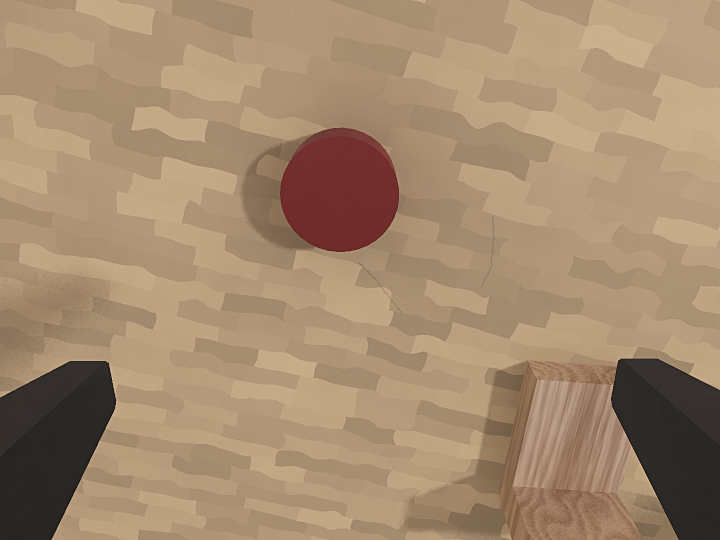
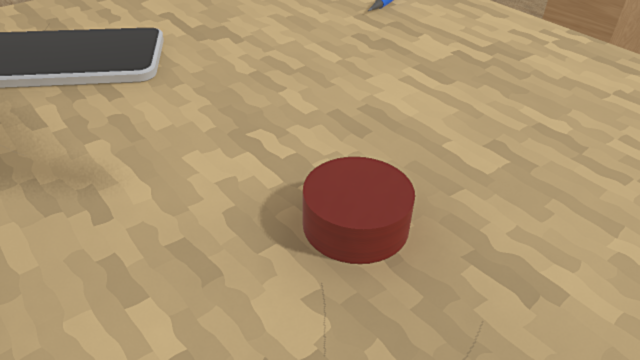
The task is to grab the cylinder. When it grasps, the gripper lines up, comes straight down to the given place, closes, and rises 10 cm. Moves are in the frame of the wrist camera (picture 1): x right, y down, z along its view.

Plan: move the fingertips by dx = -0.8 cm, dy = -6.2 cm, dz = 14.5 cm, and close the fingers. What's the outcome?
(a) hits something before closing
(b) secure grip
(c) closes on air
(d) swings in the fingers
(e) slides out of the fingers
b
